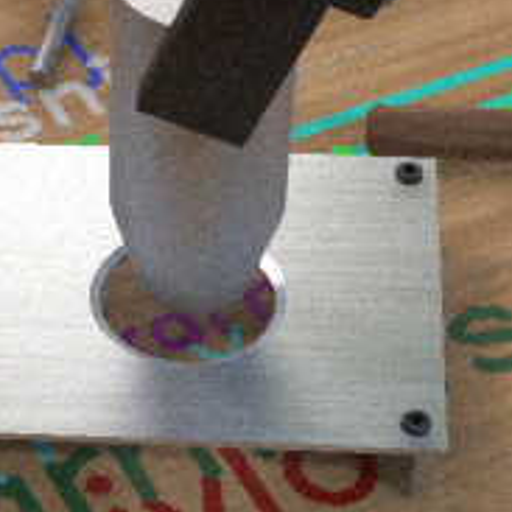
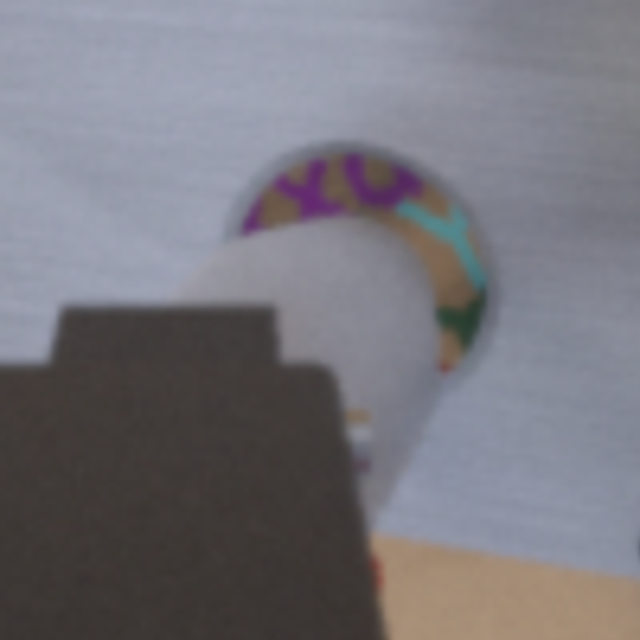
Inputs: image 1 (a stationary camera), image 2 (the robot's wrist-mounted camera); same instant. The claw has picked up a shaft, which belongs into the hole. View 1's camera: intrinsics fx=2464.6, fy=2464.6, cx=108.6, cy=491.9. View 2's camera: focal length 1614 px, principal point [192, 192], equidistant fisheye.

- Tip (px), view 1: [193, 274]
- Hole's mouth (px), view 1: [188, 295]
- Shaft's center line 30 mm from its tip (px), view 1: [199, 152]
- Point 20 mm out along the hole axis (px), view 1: [189, 216]
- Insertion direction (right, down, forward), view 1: [0.01, 0.65, 0.76]
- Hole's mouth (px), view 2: [356, 282]
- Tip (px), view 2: [351, 296]
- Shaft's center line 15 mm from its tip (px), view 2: [313, 347]
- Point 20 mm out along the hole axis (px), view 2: [303, 349]
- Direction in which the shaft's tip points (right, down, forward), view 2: [0.38, -0.34, 0.86]
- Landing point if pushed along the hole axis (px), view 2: [364, 280]
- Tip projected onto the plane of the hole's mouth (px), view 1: [193, 294]
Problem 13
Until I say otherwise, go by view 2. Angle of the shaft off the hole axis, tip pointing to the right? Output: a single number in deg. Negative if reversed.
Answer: -1
